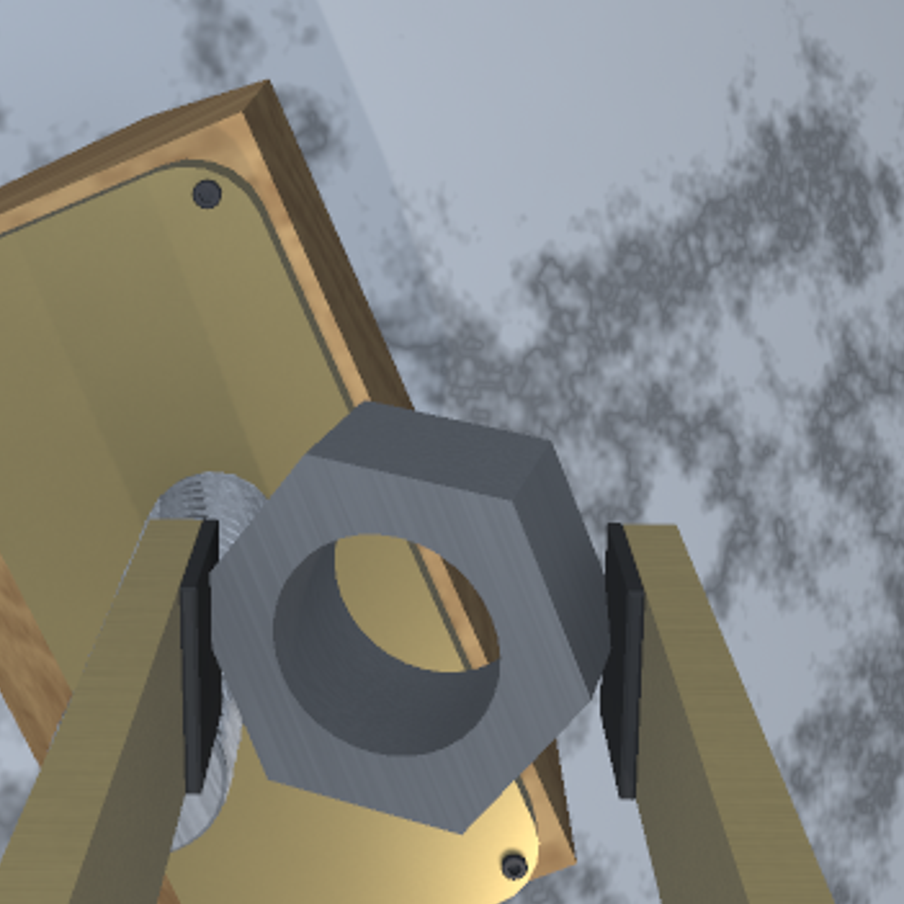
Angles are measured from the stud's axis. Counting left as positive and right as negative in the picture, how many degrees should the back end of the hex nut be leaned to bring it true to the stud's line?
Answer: -16°

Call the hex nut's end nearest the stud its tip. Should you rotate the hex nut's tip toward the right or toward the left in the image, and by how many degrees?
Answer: Toward the left, 16°

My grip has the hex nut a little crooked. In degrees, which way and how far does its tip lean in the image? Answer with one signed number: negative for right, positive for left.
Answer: -16°

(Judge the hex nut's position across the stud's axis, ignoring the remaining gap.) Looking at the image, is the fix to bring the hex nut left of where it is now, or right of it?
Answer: The fix is to bring it left.

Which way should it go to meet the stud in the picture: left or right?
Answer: Left

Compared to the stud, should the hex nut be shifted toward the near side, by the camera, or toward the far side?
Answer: Toward the far side, 31.7 mm.

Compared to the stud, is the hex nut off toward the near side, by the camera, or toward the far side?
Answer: Toward the near side, 31.7 mm.
